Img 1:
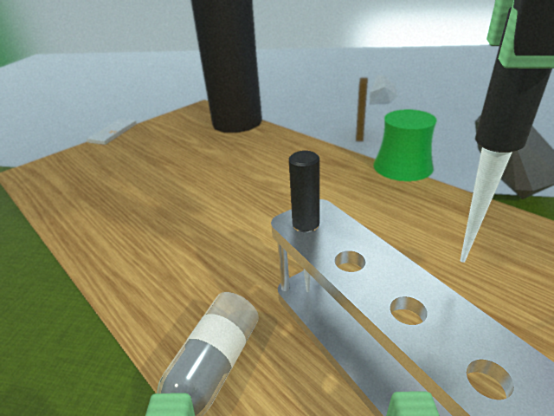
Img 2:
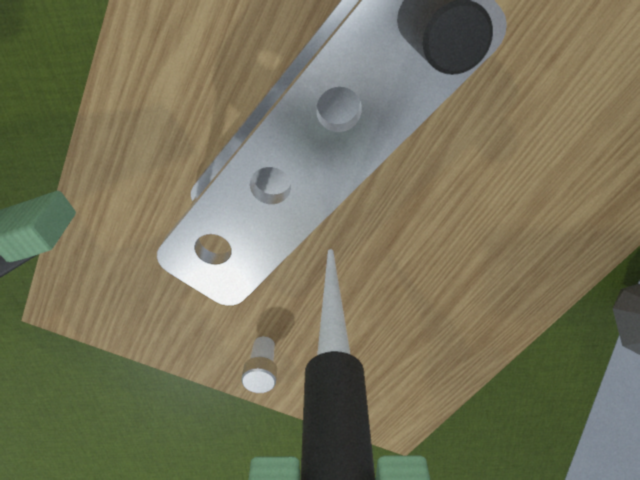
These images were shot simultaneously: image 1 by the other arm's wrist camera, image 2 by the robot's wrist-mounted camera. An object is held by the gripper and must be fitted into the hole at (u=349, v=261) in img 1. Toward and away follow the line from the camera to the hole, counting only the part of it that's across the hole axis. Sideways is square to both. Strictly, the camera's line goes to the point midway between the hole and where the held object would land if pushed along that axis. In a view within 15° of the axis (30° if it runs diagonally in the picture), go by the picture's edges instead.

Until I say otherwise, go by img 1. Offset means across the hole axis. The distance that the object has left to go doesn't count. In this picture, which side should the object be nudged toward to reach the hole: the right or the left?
It should be nudged toward the left.
